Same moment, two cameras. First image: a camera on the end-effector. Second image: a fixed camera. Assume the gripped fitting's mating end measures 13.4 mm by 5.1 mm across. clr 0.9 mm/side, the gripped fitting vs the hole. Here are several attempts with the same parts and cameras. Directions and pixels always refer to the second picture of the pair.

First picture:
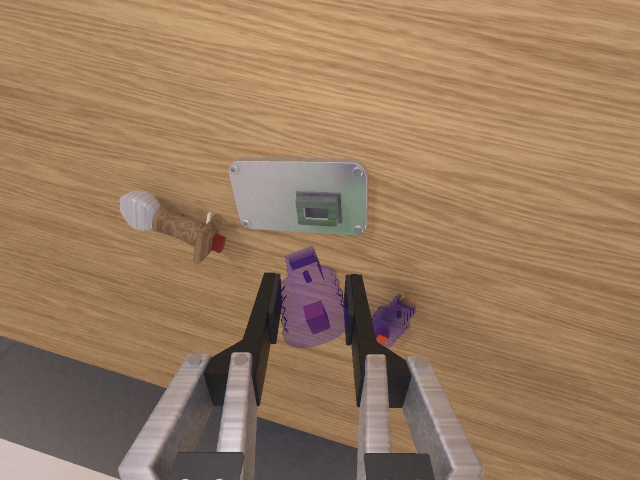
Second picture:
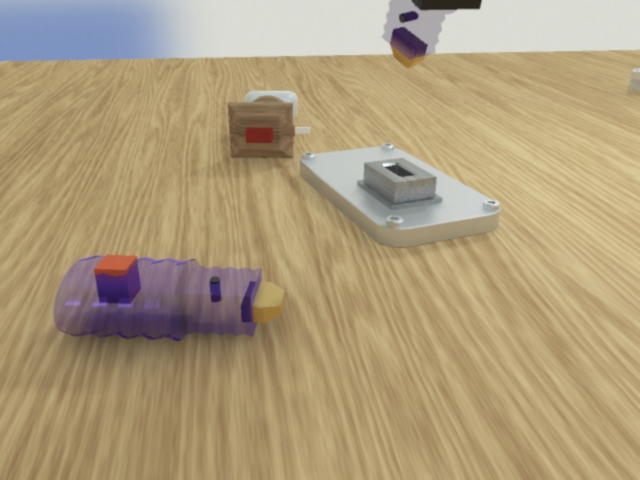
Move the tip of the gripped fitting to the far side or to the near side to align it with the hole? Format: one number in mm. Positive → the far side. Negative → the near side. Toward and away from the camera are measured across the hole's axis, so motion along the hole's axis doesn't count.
1.9
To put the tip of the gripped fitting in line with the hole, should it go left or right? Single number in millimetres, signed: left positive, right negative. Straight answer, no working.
-0.5
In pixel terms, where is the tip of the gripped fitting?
(403, 62)
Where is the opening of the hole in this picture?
(399, 169)

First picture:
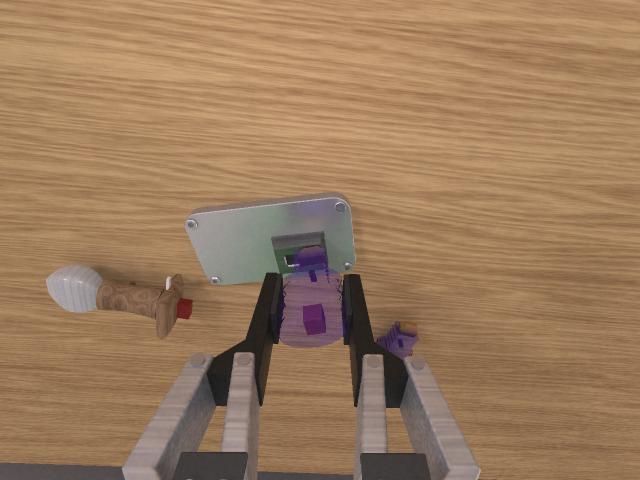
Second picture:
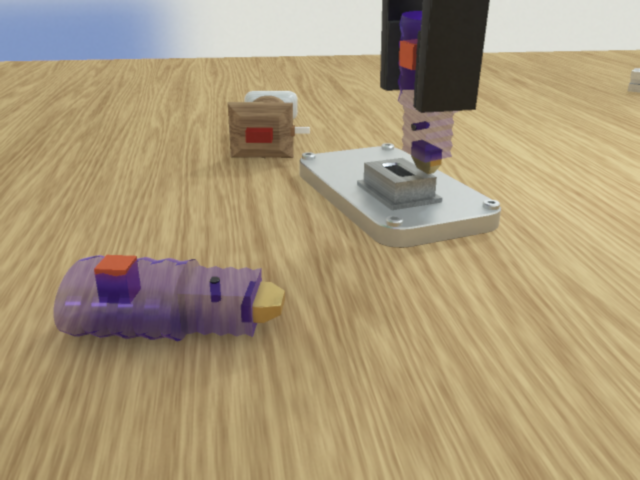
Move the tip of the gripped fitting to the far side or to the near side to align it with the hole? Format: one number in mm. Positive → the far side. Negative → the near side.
3.1
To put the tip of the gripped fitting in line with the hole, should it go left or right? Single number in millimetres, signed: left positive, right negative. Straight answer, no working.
10.0
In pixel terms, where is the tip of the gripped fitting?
(425, 170)
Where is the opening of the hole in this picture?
(399, 169)

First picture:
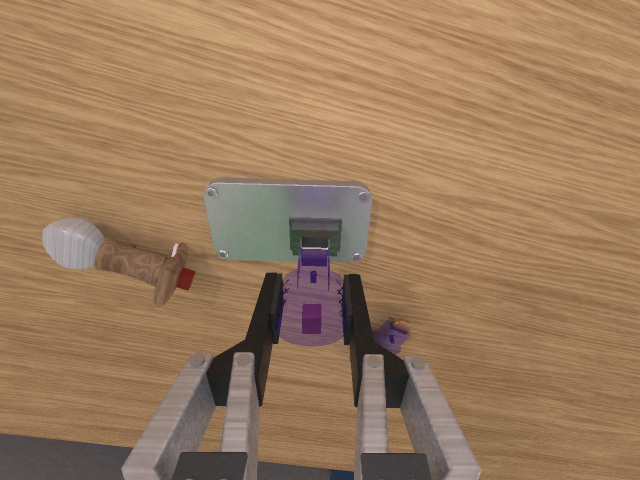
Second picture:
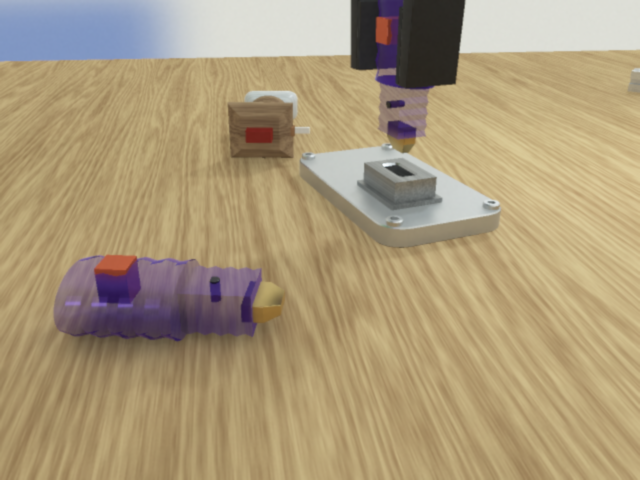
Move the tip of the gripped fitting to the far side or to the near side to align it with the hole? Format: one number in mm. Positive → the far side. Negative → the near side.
0.0
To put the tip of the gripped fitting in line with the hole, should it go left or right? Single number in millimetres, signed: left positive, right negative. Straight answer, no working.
0.0
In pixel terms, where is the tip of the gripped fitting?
(400, 150)
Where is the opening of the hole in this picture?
(399, 169)

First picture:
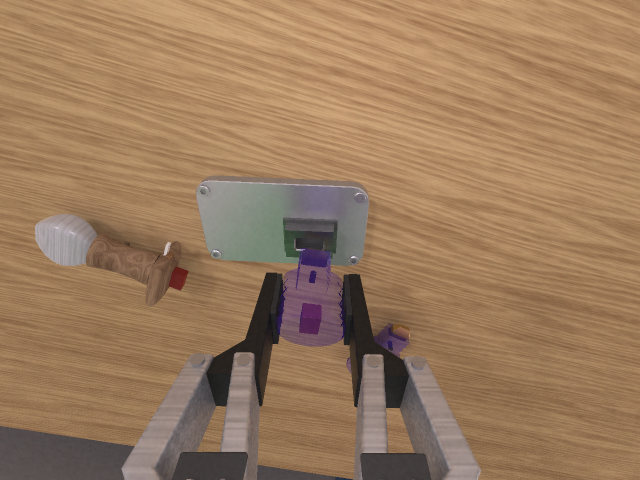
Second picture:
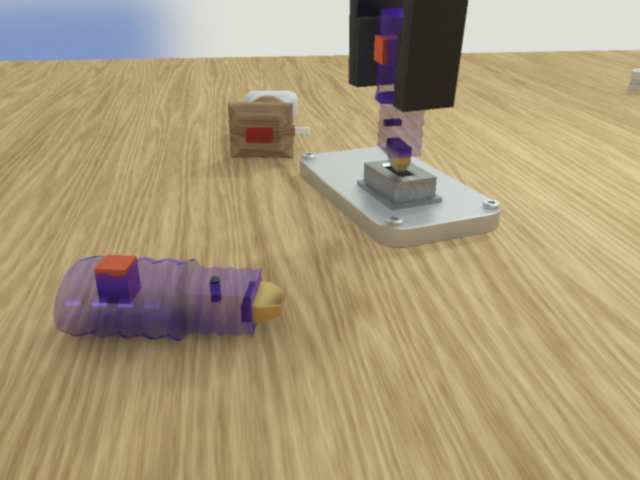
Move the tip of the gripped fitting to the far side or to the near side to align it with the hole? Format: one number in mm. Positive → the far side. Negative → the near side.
4.1
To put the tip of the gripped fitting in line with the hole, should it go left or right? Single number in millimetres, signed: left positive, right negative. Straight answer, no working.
-0.8
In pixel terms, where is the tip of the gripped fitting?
(397, 168)
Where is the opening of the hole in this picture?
(399, 169)

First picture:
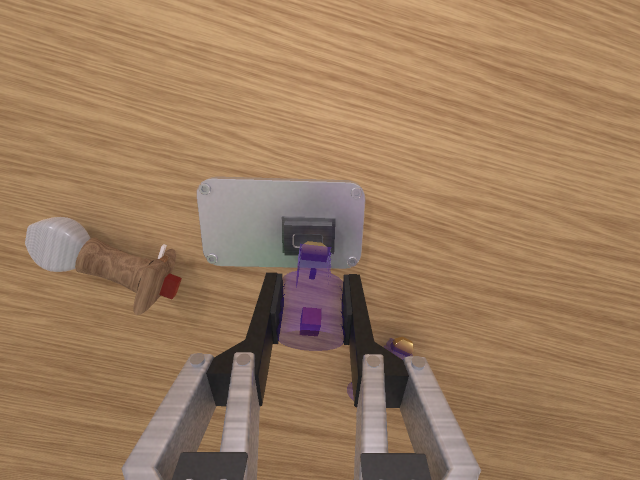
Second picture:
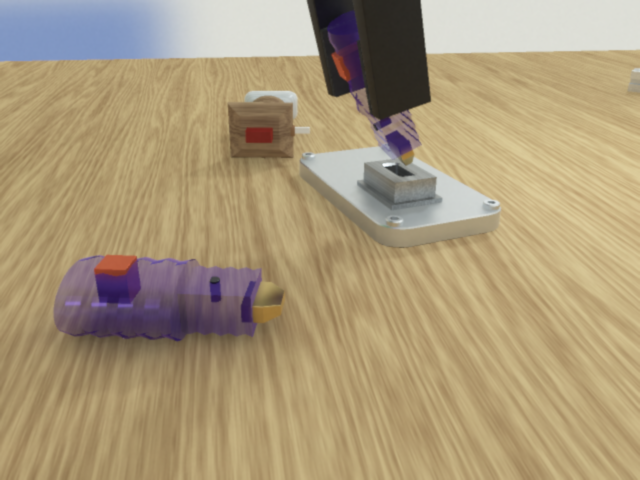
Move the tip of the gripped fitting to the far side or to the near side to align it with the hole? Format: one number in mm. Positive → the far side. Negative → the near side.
3.1
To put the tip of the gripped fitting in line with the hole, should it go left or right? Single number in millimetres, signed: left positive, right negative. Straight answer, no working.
2.1
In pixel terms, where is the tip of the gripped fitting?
(405, 160)
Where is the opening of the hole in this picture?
(399, 169)

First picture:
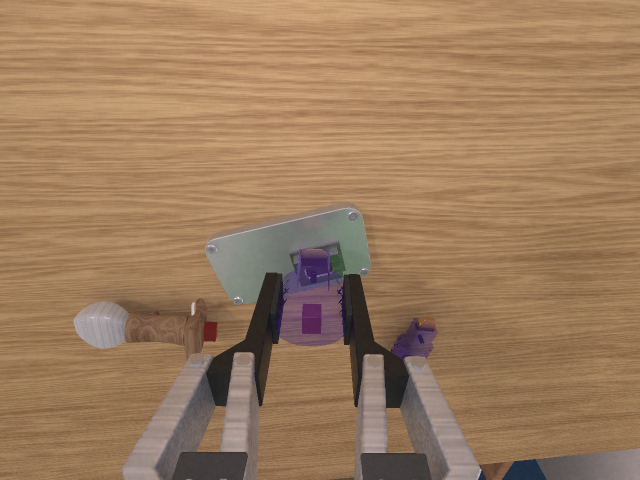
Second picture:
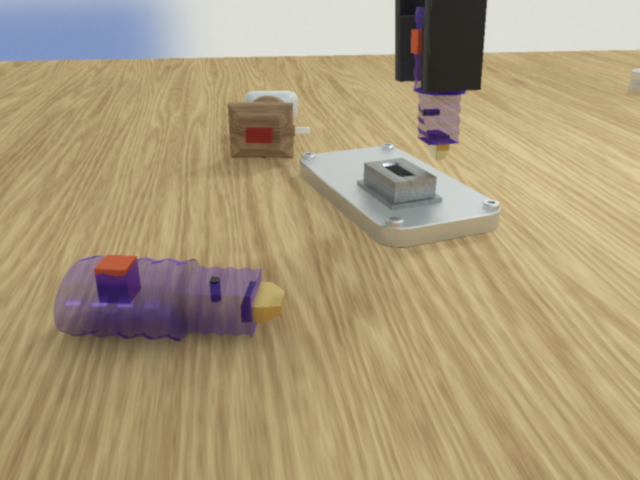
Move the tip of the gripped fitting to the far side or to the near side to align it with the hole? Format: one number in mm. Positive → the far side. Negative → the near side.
-7.7
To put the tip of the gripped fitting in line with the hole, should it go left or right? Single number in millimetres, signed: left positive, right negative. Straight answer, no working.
14.4
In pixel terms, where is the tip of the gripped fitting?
(437, 157)
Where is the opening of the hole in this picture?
(399, 169)
